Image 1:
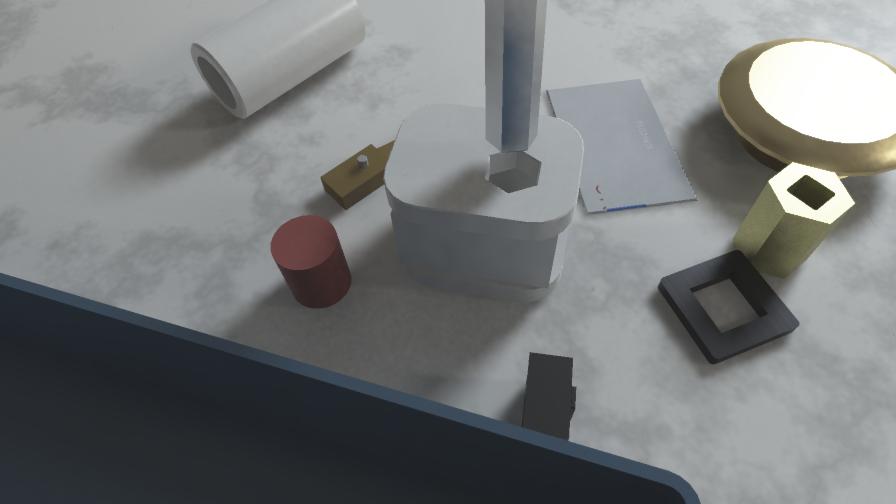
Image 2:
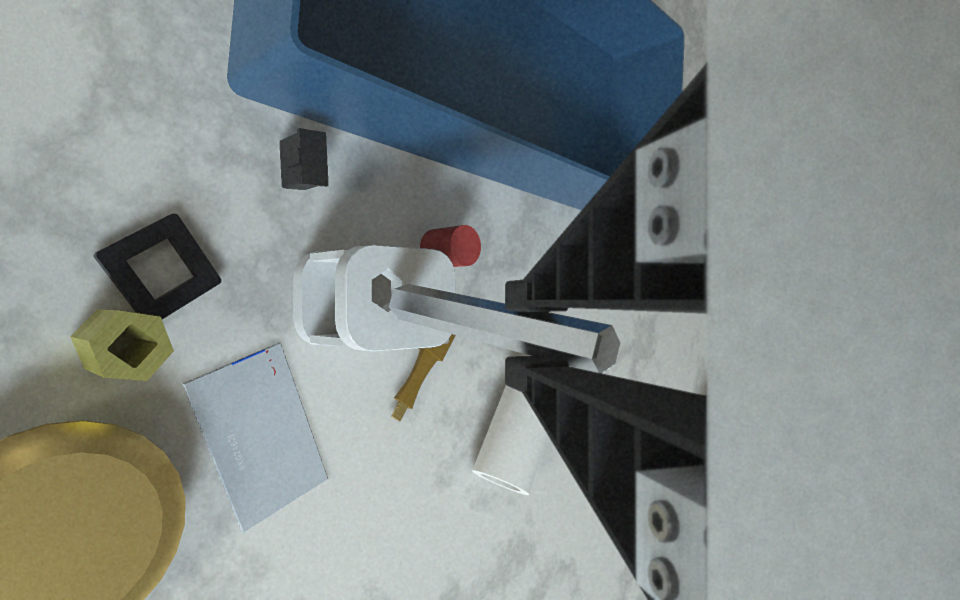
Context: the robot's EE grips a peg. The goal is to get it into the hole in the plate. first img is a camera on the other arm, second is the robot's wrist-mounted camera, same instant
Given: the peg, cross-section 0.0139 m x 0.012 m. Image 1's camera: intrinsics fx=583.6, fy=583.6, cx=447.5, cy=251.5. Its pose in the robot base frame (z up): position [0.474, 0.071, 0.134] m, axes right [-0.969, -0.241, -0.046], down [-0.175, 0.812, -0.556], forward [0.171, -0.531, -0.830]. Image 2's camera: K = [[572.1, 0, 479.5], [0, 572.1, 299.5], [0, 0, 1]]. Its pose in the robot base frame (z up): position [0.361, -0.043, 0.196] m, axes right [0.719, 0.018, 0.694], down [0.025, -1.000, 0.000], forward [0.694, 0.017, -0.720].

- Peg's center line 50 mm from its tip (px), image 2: (499, 324)

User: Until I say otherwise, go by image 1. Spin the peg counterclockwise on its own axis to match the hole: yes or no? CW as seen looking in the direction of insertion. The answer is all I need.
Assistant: Yes

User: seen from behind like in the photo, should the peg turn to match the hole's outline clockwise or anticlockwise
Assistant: anticlockwise
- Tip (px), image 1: (511, 139)

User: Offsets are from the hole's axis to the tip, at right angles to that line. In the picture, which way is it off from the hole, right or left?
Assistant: left
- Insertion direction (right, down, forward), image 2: [-0.69, 0.00, 0.72]

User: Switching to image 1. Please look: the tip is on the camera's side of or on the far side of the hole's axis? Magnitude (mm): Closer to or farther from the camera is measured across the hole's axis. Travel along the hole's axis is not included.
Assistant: Far side, 4 mm

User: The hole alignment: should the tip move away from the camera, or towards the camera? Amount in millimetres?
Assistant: Towards, 4 mm
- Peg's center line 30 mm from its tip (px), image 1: (514, 33)
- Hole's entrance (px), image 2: (388, 290)
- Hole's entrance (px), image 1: (512, 170)
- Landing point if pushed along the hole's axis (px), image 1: (510, 158)
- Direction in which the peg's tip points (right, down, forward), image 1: [0.05, 0.68, 0.74]

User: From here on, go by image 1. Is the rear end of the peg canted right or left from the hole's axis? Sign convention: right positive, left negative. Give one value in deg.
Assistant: -1
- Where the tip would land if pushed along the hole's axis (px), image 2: (390, 301)
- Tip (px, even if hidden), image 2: (401, 301)

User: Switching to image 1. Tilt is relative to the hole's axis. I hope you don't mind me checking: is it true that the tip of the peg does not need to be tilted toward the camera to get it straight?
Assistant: Yes

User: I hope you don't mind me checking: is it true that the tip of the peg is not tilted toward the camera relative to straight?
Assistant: No
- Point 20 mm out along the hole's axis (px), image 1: (516, 115)
